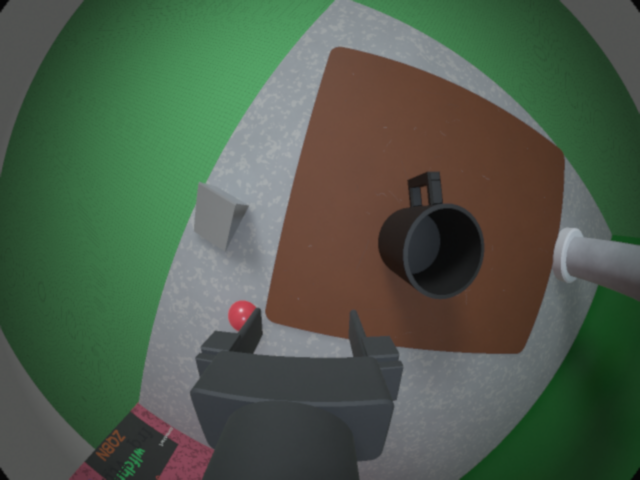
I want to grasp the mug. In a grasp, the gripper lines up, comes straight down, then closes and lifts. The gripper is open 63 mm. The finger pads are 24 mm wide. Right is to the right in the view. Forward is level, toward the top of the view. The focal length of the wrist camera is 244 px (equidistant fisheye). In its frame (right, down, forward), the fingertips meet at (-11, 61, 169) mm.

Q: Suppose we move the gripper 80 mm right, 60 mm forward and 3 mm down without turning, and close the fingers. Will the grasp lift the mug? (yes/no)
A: no

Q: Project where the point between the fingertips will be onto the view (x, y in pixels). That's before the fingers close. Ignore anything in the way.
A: (416, 240)

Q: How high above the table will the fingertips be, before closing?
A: 90 mm

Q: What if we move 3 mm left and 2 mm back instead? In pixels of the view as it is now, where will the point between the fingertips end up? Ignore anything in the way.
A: (300, 326)

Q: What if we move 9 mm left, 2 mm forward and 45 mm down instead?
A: (298, 300)

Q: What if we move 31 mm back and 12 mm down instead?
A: (306, 351)

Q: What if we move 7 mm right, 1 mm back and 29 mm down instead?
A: (315, 310)

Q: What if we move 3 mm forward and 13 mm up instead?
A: (303, 327)

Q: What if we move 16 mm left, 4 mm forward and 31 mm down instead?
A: (288, 303)

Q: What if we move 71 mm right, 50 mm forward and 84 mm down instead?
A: (378, 243)

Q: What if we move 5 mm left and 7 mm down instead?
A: (299, 319)
